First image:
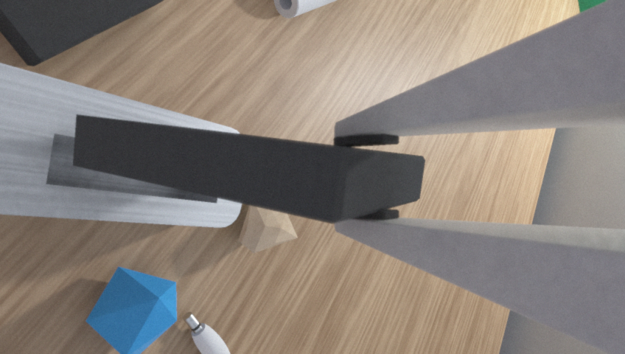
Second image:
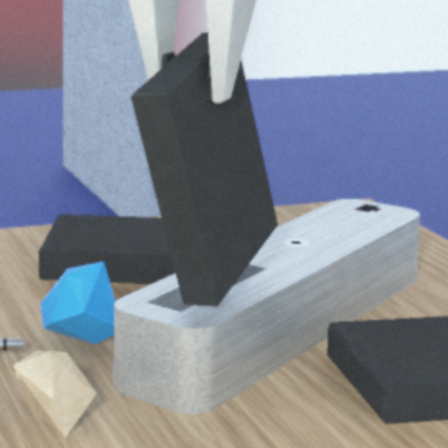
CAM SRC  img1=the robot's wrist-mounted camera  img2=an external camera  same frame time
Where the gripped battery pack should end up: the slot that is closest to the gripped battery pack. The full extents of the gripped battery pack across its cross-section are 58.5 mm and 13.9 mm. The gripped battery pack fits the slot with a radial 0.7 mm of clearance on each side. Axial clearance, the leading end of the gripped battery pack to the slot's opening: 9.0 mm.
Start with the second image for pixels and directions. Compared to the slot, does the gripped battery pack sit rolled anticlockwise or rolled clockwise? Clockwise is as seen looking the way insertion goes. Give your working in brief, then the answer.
Across its leading end, its midline runs from (219, 265) to (247, 265)
Matched to the slot, that would run from (220, 264) to (246, 267)
So it's rolled about 8° anticlockwise
Answer: Anticlockwise
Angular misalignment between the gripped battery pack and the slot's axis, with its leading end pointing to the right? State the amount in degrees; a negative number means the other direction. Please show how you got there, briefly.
Leading end at (233, 265)
50 mm back along its center line: (204, 141)
If it were straight, that would be at (236, 132)
The difference has a component of 32.3 px to the left
At about 2.81 px/mm, that's 32.3 / 2.81 = 11.5 mm
Its back end leans asin(11.5 / 50) = 13° that way, so its leading end points to the right
Answer: 13
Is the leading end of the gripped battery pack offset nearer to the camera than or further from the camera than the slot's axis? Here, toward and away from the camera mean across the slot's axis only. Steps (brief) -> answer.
The second image: leading end at (233, 265), slot at (209, 284)
The first image: leading end at (159, 145), slot at (147, 173)
Let g be the gap along the axis, d the offset away from the second image's camera, and s the offset to the right in the second image
s ≈ 8.7 mm
In the second image it looks 7.3 mm out along the axis: 0.94 g + 0.33 d = 7.3
In the first image it looks 3.7 mm out along the axis: 0.43 g - 0.83 d - 0.35 s = 3.7
Solving: g = 9.0 mm, d = -3.5 mm
Answer: Nearer
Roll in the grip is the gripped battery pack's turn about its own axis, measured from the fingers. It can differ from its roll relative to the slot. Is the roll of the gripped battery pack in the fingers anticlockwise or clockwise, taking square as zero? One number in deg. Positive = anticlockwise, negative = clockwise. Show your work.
Across its leading end, its midline runs from (219, 265) to (247, 265)
Square in the fingers, that would run from (219, 265) to (247, 266)
So it's rolled about 1° anticlockwise
Answer: 1
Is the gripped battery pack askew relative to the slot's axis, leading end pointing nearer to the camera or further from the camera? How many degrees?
9° further
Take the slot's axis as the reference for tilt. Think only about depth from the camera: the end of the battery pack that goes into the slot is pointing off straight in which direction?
Away from the camera
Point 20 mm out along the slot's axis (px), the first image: (176, 173)
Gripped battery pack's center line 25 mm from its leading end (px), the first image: (215, 154)
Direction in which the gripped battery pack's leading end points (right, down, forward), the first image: [-0.87, -0.15, 0.47]
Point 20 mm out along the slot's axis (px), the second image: (210, 233)
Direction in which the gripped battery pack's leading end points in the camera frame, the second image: [0.24, 0.92, 0.31]
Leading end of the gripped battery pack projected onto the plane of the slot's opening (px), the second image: (232, 288)
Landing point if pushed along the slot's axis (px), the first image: (146, 146)
